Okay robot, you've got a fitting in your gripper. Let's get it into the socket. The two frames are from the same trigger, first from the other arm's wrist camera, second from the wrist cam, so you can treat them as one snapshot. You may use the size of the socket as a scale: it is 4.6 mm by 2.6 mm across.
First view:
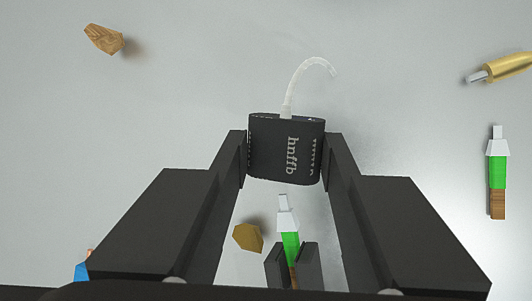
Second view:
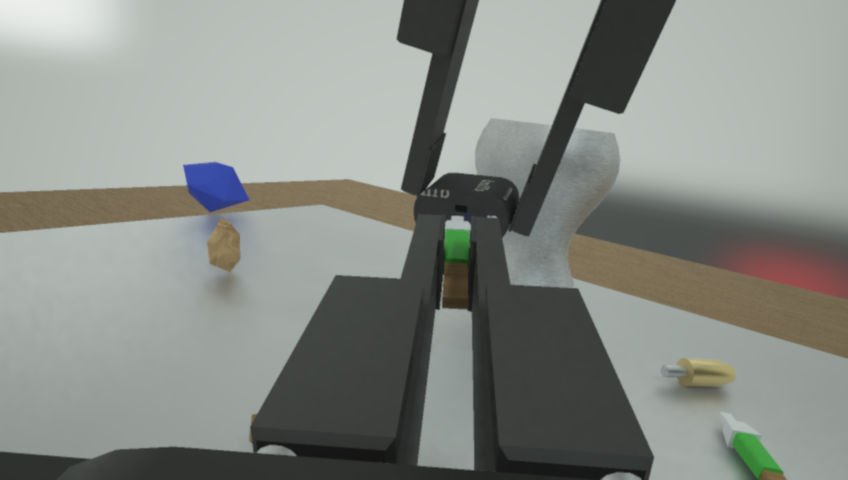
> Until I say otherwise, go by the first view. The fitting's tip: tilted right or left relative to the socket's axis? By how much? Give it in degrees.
13.8 deg left

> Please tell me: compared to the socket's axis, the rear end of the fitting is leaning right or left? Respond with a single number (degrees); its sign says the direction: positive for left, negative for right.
-13.8

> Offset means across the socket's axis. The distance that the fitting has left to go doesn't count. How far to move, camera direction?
1 mm toward the camera.

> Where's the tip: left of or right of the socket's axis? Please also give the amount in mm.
1 mm right

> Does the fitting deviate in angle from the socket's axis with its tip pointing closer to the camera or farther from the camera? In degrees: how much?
0.2 deg farther

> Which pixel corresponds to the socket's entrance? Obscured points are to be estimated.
(281, 178)

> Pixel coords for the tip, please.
(282, 194)

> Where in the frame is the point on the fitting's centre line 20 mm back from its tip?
(289, 232)

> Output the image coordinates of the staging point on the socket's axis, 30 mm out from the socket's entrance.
(277, 236)

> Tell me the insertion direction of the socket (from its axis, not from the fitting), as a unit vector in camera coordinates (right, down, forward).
[0.06, -0.97, -0.23]

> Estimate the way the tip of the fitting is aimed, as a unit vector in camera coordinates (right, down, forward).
[-0.18, -0.96, -0.21]

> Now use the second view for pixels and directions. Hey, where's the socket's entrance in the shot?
(460, 208)

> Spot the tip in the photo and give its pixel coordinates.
(457, 218)

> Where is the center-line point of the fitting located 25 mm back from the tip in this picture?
(456, 249)

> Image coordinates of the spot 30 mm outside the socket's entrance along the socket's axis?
(437, 236)

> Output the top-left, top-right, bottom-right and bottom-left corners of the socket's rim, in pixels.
(454, 204), (467, 206), (466, 213), (454, 211)

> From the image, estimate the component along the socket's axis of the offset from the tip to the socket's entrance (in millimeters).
8

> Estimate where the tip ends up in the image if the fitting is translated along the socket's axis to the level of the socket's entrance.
(463, 211)

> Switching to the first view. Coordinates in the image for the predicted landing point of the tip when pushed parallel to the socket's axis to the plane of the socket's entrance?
(283, 178)
